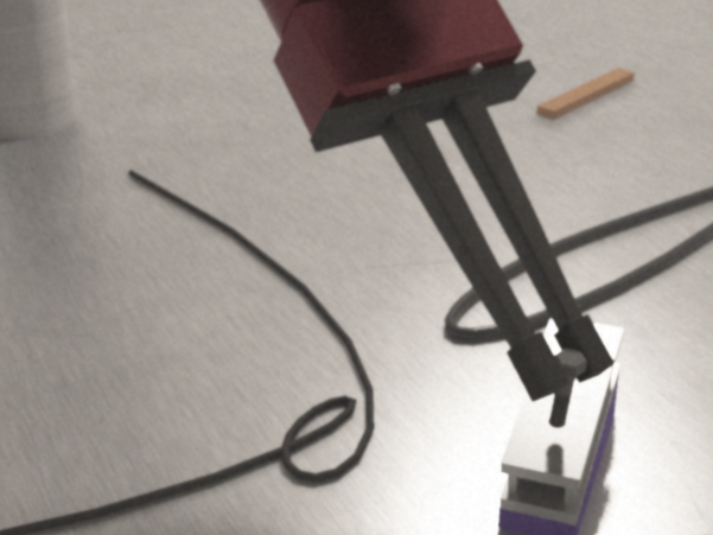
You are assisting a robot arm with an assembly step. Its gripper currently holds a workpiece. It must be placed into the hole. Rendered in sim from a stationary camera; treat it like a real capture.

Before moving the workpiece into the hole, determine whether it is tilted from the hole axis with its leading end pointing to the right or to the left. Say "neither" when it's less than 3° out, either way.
Left
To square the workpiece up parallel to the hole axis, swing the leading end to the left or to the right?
Right
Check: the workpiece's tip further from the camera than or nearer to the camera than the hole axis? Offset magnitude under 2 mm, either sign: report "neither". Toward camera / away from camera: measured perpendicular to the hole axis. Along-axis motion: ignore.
Nearer
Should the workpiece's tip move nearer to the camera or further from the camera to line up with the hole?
Further
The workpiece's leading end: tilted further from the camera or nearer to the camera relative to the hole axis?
Nearer
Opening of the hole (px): [557, 422]
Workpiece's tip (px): [557, 422]
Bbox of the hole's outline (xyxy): [547, 415, 566, 428]
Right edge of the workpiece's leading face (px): [565, 424]
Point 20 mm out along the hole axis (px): [559, 379]
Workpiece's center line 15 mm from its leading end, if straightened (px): [558, 390]
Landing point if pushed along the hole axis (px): [556, 433]
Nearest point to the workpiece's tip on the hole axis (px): [557, 411]
